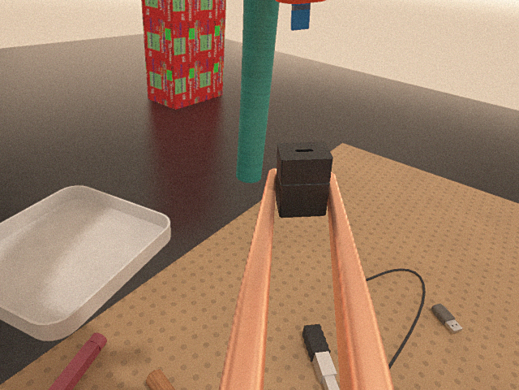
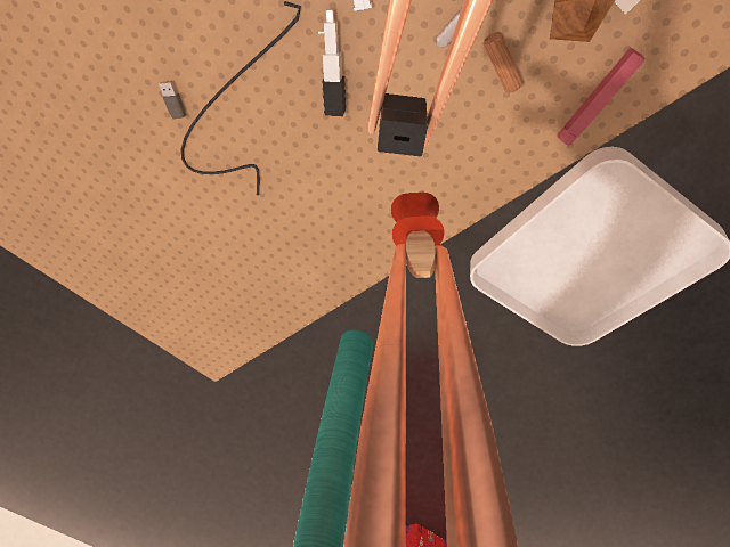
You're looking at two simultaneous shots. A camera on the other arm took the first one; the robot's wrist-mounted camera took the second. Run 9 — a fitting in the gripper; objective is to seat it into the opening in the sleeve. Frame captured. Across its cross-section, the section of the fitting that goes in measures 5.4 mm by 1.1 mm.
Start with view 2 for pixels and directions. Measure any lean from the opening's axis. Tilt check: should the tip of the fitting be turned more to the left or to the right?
right
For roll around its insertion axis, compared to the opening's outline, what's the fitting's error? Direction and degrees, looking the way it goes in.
Counterclockwise 10°
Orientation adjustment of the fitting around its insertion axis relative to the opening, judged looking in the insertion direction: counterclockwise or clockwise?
clockwise
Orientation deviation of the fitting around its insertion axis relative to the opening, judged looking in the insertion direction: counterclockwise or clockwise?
counterclockwise
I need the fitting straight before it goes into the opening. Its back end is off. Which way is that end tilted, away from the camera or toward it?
Toward the camera.
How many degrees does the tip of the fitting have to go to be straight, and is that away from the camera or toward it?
7°, toward the camera
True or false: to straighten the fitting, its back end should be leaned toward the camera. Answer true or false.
false
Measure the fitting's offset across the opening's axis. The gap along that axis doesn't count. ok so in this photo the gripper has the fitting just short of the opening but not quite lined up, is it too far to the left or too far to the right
too far to the right
